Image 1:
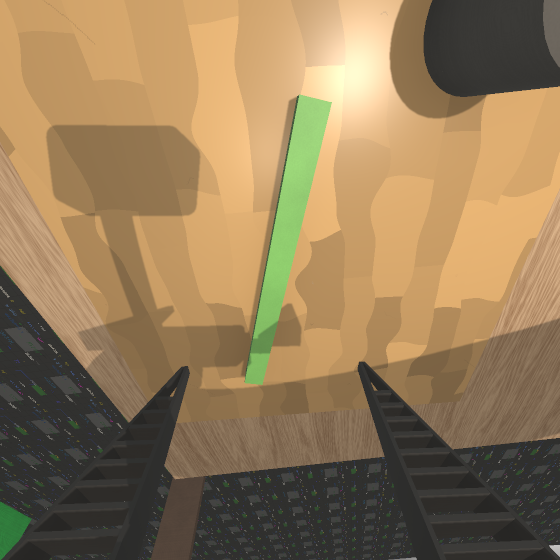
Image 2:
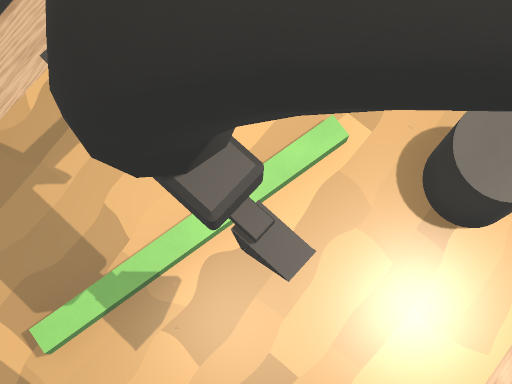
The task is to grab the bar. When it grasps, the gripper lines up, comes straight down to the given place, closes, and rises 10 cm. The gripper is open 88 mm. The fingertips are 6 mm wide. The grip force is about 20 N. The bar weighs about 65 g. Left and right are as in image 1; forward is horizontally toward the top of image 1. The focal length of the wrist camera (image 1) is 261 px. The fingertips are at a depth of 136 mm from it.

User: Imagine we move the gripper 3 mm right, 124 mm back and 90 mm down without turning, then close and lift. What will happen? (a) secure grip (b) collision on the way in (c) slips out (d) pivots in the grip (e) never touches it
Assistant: a

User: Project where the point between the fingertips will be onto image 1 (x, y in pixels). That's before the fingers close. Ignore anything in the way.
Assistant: (277, 376)

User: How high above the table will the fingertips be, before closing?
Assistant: 9 mm

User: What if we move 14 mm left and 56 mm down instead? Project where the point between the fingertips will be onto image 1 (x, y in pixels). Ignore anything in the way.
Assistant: (252, 303)

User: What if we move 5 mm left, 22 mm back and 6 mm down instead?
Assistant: (265, 384)
